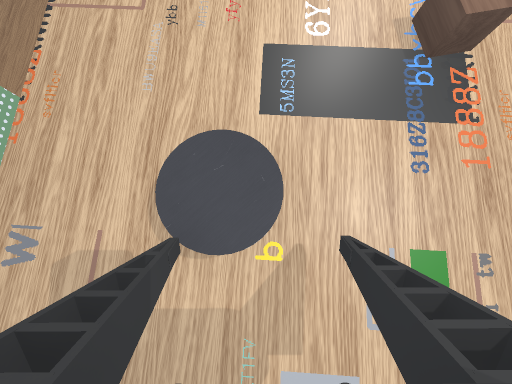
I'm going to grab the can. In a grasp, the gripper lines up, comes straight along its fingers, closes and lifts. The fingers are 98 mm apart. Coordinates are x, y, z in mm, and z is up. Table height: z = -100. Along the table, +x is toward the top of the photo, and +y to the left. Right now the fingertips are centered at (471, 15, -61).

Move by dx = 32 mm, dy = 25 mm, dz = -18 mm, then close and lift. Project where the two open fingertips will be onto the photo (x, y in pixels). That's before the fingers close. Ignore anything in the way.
(156, 198) and (292, 196)

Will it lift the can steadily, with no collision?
Yes
